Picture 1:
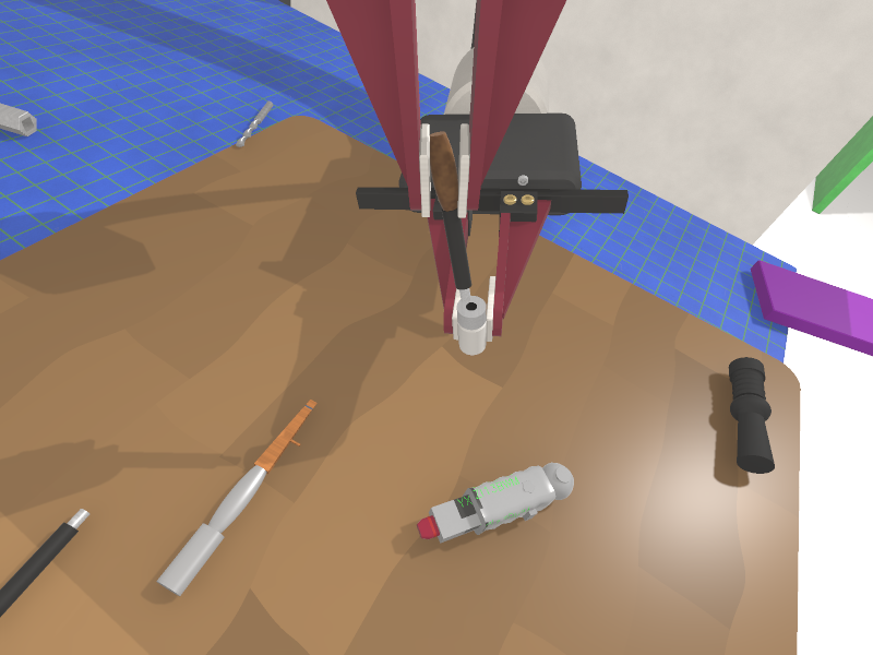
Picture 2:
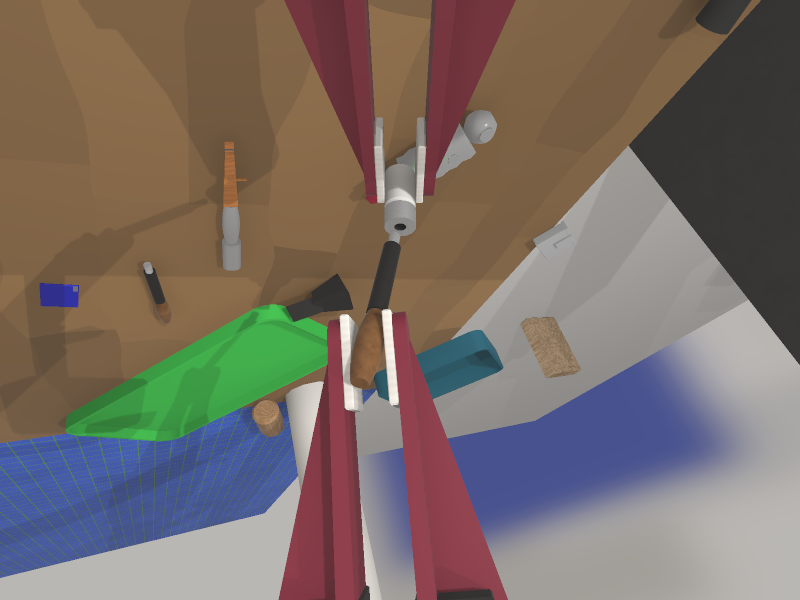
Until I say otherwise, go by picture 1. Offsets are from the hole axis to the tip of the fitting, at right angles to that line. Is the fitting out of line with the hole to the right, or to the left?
left

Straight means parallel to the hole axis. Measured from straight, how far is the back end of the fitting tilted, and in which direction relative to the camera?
17°, away from the camera

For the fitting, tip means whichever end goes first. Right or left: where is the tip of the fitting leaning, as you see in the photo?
right

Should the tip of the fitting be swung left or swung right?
It should be swung left.
